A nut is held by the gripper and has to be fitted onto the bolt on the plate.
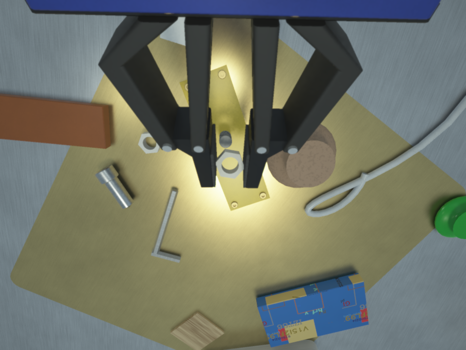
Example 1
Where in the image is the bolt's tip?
(225, 141)
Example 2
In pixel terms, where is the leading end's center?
(229, 161)
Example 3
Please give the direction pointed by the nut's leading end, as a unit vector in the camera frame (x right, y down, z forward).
[-0.04, -0.33, 0.94]
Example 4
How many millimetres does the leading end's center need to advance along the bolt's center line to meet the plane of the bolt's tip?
Can't tell exactly from nearly end-on: about 19 to 40 mm. A look from the side would help.
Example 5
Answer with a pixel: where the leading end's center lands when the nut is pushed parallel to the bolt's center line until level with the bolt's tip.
(228, 149)
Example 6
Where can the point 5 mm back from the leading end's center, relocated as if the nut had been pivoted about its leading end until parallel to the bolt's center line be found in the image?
(229, 164)
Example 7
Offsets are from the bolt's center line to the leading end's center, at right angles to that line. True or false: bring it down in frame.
False
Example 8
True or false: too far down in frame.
True
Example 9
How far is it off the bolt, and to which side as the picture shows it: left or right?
2.3 mm to the right
